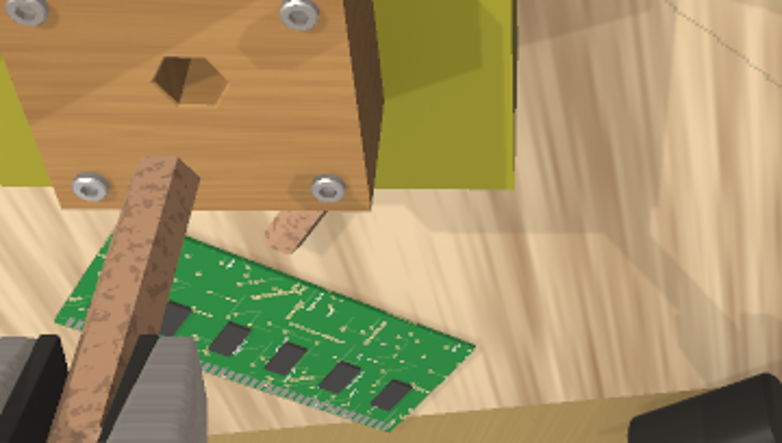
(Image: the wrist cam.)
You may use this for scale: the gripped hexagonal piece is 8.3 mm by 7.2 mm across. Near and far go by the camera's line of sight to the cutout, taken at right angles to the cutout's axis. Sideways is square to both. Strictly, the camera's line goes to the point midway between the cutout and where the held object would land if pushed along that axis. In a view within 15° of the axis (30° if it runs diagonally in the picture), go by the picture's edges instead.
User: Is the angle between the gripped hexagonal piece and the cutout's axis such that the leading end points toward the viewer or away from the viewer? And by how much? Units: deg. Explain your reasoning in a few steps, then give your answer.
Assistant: If it were straight, the gripped hexagonal piece would be seen about 48° from end-on
It's seen about 45° from end-on
Its back end leans 48 - 45 = 3° toward the viewer, so its leading end points away from the viewer
Final answer: Away, 3°

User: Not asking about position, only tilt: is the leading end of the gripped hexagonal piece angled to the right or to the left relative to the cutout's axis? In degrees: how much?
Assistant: Right, 1°

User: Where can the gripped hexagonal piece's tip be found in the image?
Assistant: (166, 178)

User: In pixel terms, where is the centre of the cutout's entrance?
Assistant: (191, 82)

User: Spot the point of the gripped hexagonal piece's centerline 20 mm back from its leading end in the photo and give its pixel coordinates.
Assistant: (130, 297)

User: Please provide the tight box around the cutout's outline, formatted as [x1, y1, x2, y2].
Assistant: [154, 58, 226, 106]

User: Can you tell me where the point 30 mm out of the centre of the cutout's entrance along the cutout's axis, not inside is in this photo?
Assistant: (145, 254)

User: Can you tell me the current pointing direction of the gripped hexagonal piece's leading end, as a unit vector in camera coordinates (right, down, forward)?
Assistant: [-0.06, -0.70, 0.71]

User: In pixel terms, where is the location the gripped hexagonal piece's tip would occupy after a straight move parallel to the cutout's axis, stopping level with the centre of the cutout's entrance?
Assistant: (191, 82)
